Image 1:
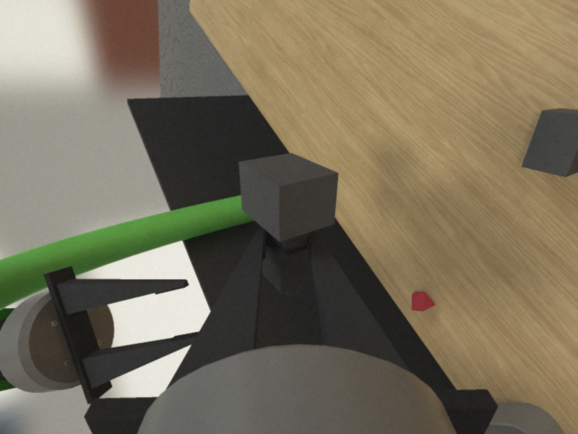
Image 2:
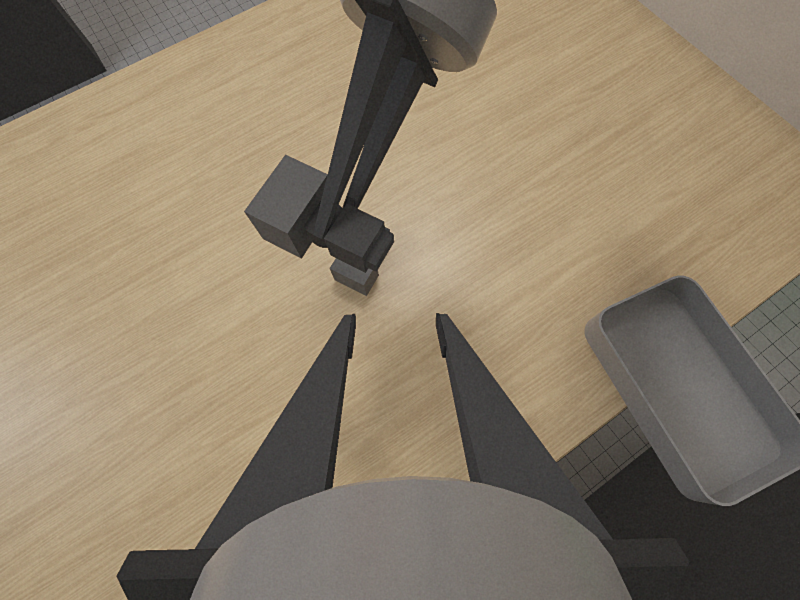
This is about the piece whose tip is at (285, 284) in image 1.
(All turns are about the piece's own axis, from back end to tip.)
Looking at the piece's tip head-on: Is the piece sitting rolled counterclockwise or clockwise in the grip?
clockwise

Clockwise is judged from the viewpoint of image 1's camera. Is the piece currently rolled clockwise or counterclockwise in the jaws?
counterclockwise

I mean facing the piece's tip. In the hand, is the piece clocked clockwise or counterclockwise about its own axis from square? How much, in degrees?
31.1 degrees clockwise
